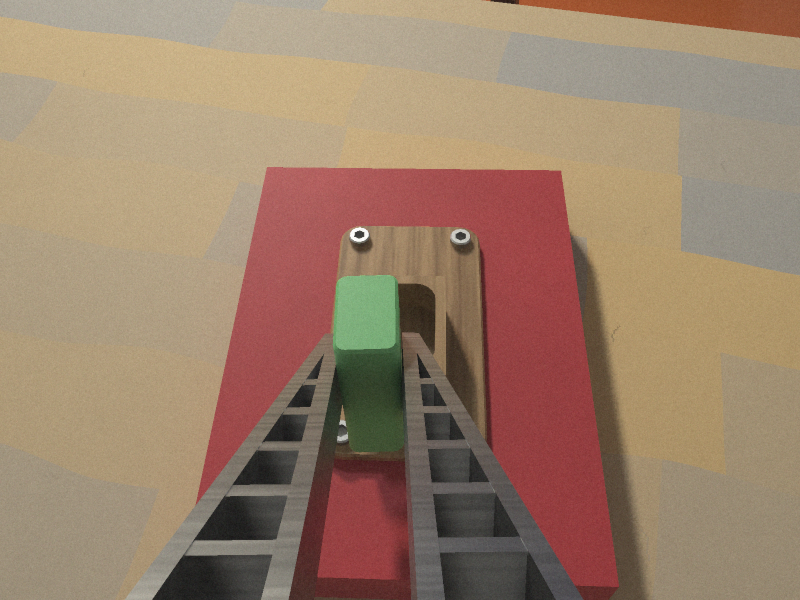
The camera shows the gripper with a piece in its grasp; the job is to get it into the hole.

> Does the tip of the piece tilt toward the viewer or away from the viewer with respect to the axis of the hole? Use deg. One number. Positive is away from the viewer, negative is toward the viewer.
-4
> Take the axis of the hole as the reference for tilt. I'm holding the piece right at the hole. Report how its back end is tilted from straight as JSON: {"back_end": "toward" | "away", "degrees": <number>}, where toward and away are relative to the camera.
{"back_end": "away", "degrees": 4}
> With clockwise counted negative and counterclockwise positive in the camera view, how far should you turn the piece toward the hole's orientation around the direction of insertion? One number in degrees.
-3°
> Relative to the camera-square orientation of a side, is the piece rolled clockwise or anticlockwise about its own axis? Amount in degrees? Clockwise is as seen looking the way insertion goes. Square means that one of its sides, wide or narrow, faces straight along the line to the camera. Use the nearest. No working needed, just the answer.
clockwise, 5°
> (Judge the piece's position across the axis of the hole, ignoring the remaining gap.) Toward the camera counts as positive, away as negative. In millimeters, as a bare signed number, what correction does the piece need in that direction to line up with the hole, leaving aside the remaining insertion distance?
-25.4
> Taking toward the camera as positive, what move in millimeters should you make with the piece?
-25.4 mm
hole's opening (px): (400, 322)
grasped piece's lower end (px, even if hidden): (377, 415)
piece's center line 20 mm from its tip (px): (371, 360)
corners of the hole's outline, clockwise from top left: (367, 282), (435, 284), (434, 365), (361, 364)
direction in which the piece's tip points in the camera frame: [0.03, 0.65, 0.76]
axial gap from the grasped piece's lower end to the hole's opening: 2.0 mm
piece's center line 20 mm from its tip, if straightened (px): (372, 367)
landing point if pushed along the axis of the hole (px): (377, 419)
